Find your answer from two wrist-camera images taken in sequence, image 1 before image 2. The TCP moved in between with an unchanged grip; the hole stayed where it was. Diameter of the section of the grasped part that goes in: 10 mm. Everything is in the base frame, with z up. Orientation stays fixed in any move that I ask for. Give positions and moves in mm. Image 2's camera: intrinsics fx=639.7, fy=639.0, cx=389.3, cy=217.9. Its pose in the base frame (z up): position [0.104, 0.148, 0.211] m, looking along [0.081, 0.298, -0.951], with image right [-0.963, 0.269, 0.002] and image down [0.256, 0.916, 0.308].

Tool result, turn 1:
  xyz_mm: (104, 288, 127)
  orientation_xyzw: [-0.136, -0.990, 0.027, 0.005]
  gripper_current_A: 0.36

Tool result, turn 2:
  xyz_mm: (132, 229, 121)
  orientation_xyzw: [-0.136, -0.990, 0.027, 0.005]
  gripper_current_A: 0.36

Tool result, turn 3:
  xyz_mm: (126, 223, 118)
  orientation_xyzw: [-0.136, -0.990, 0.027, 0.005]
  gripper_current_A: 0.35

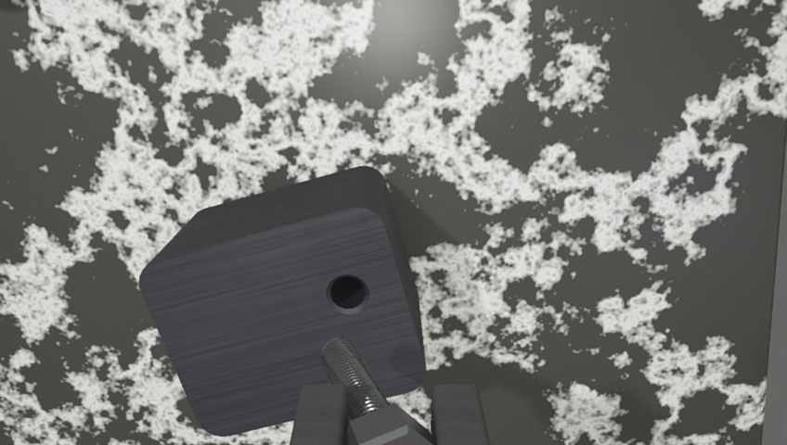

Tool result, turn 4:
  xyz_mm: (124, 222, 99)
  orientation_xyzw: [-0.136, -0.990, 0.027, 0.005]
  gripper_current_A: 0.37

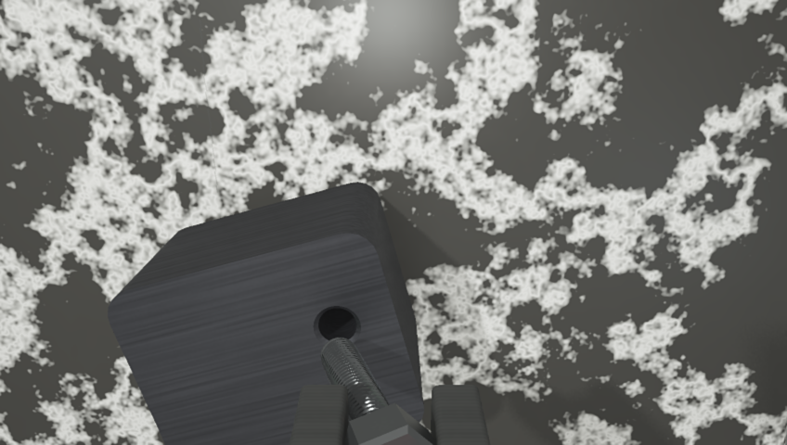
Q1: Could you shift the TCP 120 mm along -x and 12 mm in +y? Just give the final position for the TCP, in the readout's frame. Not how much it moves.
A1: (4, 234, 99)

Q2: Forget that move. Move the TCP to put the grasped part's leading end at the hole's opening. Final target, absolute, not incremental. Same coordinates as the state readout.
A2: (124, 219, 90)

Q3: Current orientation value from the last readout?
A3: [-0.136, -0.990, 0.027, 0.005]

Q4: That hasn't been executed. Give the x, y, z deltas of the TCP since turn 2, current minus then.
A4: (-8, -7, -22)
